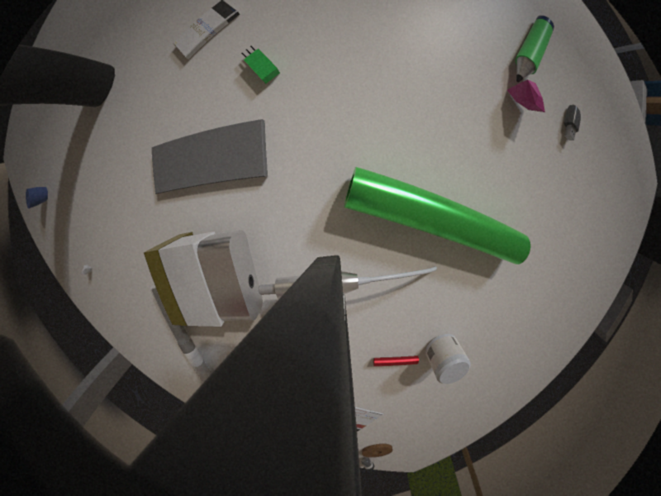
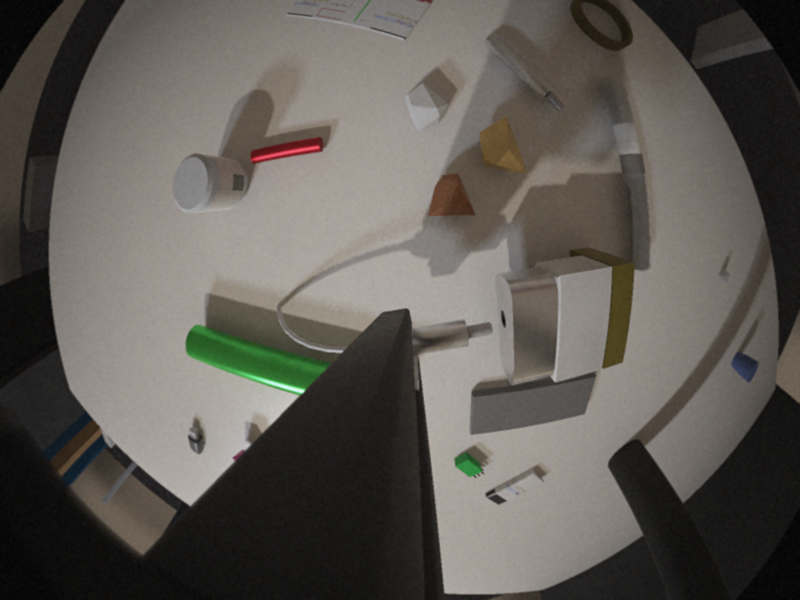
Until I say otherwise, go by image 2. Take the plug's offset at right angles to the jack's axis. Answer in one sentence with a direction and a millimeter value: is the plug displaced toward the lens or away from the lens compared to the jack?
It is displaced 8.9 mm toward the lens.

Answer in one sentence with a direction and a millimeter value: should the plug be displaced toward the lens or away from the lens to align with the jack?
It should be displaced 8.9 mm away from the lens.

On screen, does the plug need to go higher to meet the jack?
Yes

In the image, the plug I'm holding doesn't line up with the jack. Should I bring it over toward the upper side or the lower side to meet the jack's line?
upper
